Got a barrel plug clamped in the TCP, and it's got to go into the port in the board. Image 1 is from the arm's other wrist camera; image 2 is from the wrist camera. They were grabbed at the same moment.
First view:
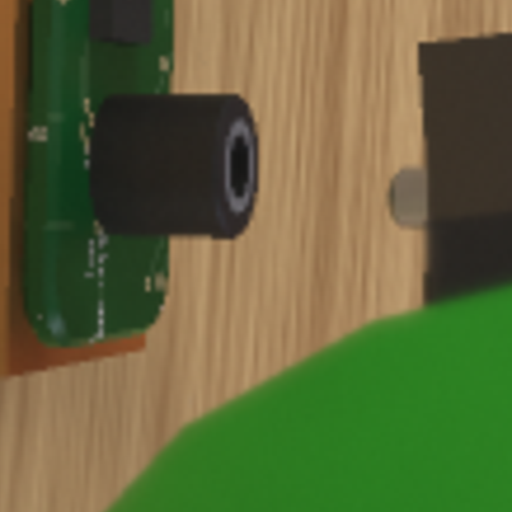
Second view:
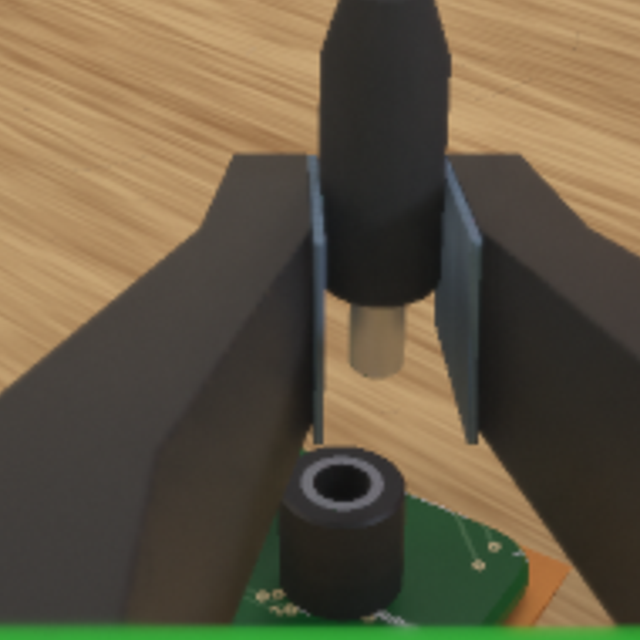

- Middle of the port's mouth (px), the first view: (239, 166)
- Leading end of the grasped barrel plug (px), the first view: (393, 197)
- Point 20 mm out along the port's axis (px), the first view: (456, 169)
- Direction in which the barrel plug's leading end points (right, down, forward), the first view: [-0.95, -0.01, 0.32]
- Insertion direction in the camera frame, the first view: [-0.96, 0.01, 0.29]
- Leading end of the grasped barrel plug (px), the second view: (376, 367)
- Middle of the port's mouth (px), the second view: (342, 483)
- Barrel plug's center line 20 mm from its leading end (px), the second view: (381, 191)
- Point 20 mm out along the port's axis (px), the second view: (344, 315)
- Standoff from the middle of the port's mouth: 13.9 mm
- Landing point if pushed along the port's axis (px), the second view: (373, 481)
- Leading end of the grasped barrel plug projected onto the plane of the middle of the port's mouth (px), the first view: (245, 194)
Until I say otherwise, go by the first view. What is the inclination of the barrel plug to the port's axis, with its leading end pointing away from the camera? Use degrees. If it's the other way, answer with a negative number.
1
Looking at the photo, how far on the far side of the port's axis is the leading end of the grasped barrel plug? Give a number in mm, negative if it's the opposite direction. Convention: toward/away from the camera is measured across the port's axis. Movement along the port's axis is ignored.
2.0
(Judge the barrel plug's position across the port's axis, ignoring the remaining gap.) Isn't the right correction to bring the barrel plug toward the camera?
Yes
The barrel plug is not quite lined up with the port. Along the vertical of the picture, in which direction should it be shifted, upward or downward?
Upward
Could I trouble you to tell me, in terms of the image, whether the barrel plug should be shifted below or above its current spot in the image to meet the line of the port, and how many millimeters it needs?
Above, 2.5 mm
